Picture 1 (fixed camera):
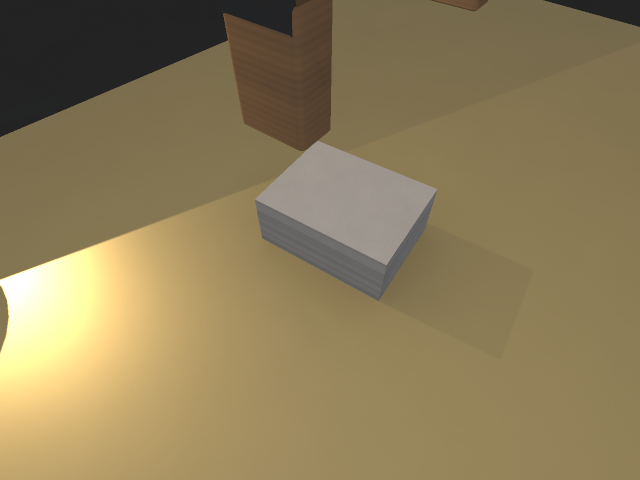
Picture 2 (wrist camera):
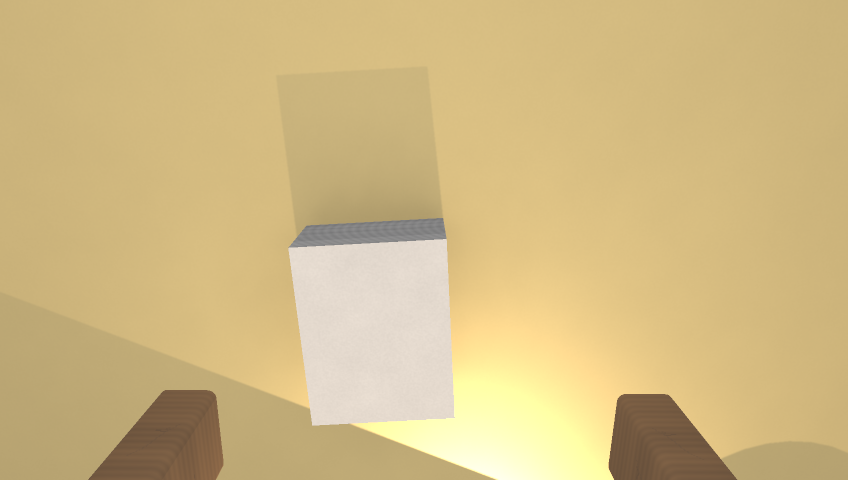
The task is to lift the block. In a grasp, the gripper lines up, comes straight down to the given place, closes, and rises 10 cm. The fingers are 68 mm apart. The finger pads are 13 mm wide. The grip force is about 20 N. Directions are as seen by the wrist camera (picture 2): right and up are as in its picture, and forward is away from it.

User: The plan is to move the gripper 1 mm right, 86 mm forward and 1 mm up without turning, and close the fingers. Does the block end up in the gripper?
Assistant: No

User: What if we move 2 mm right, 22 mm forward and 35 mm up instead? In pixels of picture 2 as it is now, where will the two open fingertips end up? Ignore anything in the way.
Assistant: [270, 229] and [586, 232]

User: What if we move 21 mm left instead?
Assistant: [101, 429] and [492, 432]
